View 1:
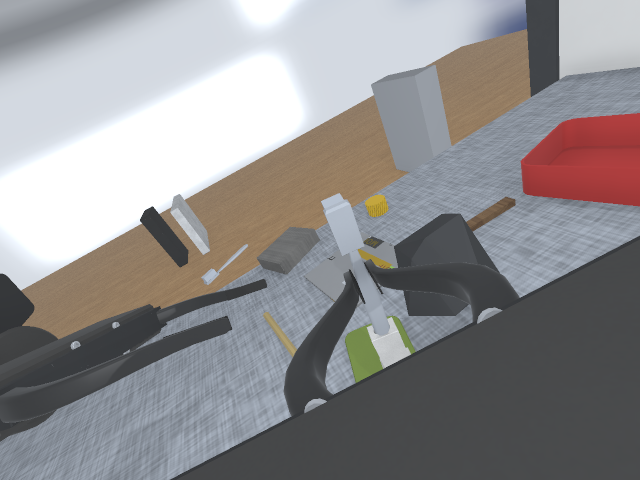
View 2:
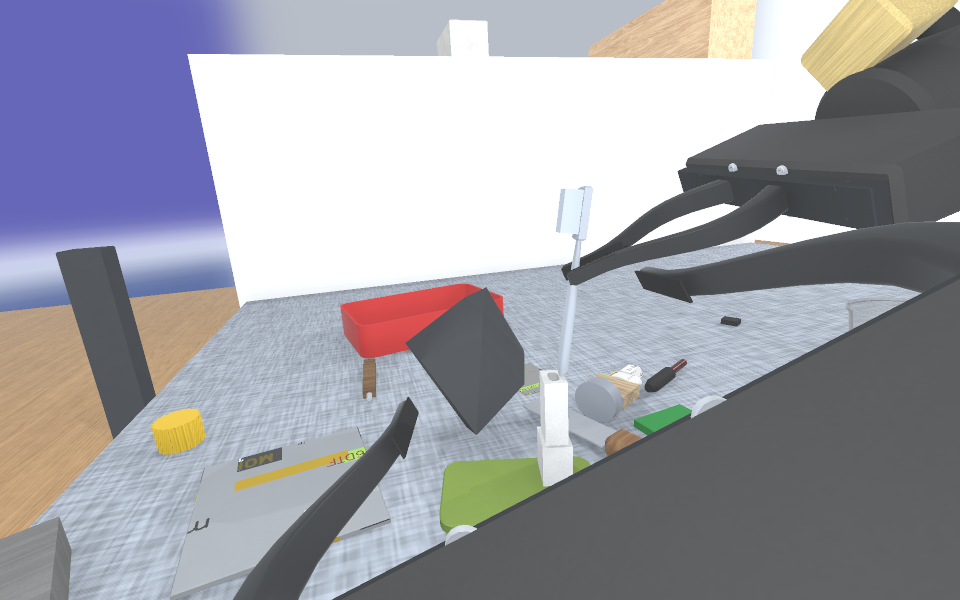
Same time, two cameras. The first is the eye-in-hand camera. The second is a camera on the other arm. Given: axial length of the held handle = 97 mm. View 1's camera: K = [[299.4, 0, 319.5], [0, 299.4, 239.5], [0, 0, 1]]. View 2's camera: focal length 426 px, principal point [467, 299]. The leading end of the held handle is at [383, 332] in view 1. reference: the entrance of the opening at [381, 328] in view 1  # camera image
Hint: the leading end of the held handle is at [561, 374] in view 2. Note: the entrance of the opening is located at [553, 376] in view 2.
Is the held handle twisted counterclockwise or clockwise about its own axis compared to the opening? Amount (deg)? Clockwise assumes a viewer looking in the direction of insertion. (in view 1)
Counterclockwise, 3°
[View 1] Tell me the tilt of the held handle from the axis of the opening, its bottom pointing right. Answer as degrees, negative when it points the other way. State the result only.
-2
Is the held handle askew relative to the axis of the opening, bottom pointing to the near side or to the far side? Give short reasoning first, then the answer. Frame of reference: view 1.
If it were straight, the held handle would be seen about 41° from end-on
It's seen about 33° from end-on
Its rear end leans 41 - 33 = 8° to the near side, so its bottom points to the far side
Final answer: Far side
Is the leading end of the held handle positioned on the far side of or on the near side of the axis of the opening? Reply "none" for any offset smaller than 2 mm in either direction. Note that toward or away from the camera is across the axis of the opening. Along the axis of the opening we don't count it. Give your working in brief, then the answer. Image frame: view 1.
View 1: bottom at [383, 332], opening at [381, 328]
View 2: bottom at [561, 374], opening at [553, 376]
Let g be the gap along the axis, d the offset away from view 1's camera, and s the offset to the right in view 1
s ≈ 0.0 mm
In view 1 it looks -2.5 mm out along the axis: 0.66 g + 0.75 d = -2.5
In view 2 it looks 1.4 mm out along the axis: 0.9 g - 0.09 d + 0.42 s = 1.4
Solving: g = 1.1 mm, d = -4.3 mm
Final answer: Near side
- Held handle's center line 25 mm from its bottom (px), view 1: [374, 308]
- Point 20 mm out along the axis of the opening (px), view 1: [371, 307]
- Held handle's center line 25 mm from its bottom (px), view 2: [567, 329]
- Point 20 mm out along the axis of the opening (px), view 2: [552, 341]
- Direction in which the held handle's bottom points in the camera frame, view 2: [-0.08, 0.97, 0.21]
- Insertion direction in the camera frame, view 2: [0.06, 0.97, 0.25]
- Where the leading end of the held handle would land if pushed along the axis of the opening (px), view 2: [561, 376]
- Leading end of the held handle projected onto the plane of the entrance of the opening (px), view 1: [384, 333]
